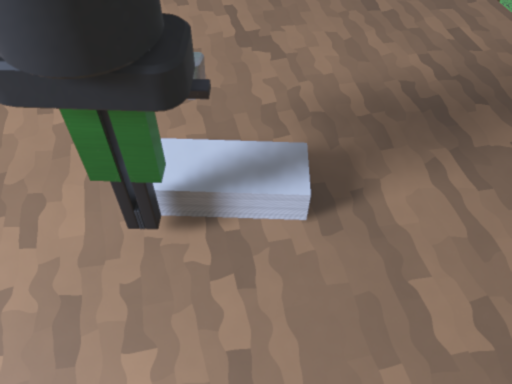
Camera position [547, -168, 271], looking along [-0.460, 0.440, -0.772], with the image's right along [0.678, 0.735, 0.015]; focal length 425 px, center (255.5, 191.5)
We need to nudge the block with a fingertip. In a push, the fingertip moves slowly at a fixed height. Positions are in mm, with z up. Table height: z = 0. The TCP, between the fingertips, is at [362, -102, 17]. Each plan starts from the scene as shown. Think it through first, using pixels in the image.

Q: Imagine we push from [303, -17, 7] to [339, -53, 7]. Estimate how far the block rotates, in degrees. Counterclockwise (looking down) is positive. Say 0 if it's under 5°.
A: Center of mass: [222, 178]
Path: [190, 136] to [182, 178]
Looking along the push, its line passes 33 mm right of the center of mass.
Pushing on the right turns it counterclockwise.
Answer: 19

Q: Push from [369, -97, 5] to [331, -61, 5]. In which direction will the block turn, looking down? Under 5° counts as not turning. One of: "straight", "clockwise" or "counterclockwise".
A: Center of mass: [222, 178]
Path: [158, 232] to [169, 179]
Looking along the push, its line passes 44 mm left of the center of mass.
Pushing on the left turns it clockwise.
Answer: clockwise

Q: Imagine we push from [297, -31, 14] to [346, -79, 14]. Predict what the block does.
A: Center of mass: [222, 178]
Path: [173, 134] to [160, 194]
Looking along the push, its line passes 47 mm right of the center of mass.
Pushing on the right turns it counterclockwise.
Answer: It slides, and turns counterclockwise by about 35° (seen from above).
